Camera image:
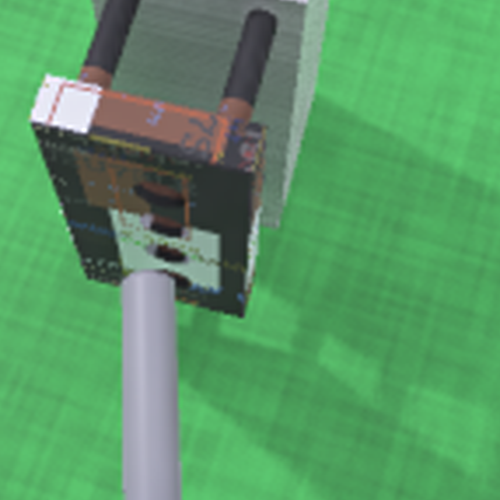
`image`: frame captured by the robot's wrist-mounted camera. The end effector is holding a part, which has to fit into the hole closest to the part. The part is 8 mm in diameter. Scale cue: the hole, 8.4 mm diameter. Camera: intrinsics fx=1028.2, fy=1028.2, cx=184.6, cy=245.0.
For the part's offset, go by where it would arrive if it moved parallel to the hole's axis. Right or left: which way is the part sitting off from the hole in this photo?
right
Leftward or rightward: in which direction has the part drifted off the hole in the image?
Rightward
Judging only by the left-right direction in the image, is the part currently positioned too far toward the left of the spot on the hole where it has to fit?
No
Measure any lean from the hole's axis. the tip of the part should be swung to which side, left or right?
right
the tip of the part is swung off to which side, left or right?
left
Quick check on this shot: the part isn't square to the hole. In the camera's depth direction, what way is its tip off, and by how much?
Away from the camera, 7°
